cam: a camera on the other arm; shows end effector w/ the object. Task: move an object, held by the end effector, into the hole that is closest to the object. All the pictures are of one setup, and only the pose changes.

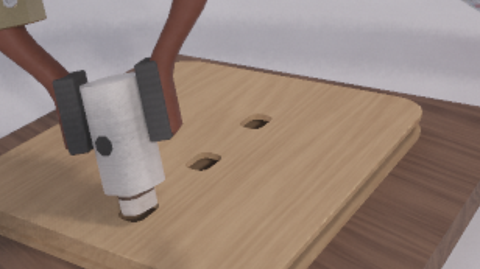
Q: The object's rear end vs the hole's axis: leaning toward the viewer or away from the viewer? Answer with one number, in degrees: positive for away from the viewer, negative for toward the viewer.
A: +14

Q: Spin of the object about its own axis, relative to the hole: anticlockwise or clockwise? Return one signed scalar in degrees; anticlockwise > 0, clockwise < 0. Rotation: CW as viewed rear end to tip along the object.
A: -1

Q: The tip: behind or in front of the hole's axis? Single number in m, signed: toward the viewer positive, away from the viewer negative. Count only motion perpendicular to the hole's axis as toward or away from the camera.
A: +0.002

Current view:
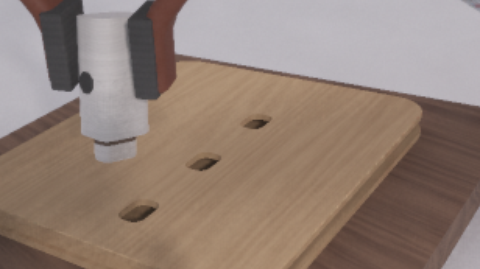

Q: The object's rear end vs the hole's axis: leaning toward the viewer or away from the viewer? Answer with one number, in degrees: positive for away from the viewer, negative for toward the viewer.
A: +11

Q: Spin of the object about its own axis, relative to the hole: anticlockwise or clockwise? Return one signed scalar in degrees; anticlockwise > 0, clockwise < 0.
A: -15

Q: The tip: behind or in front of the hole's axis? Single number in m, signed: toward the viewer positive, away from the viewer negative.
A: +0.007
